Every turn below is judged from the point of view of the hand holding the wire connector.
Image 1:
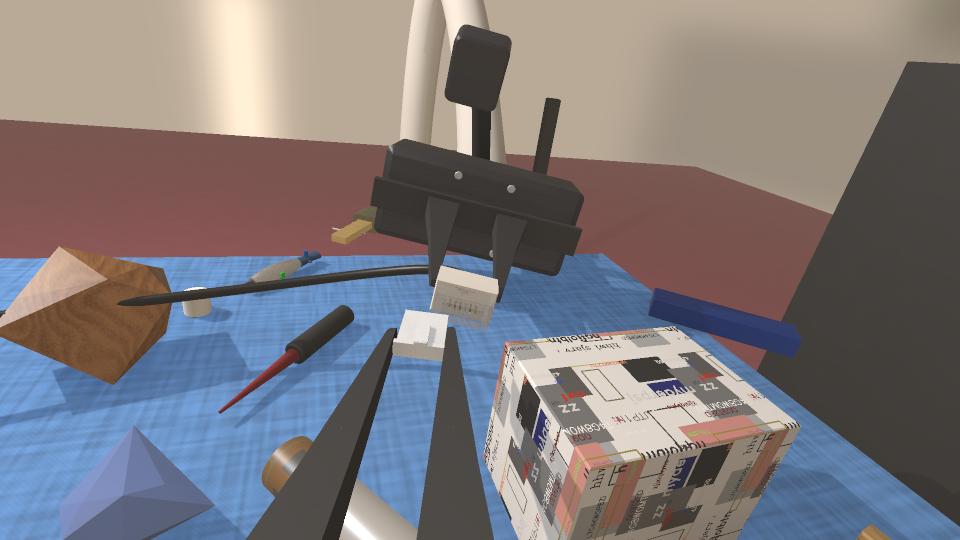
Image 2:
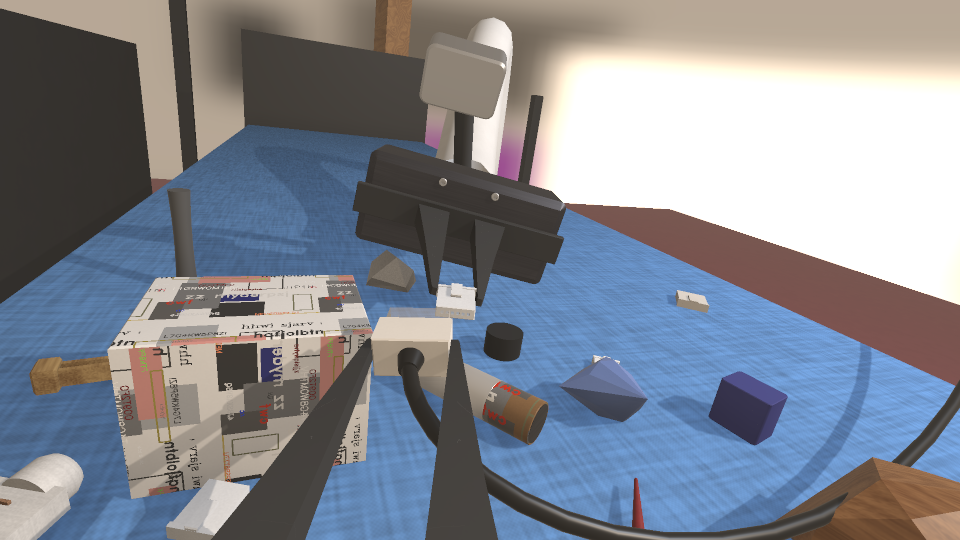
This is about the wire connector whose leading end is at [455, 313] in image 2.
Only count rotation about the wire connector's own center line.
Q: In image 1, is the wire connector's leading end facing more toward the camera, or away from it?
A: away
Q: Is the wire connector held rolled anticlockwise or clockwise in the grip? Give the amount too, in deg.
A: clockwise, 9°
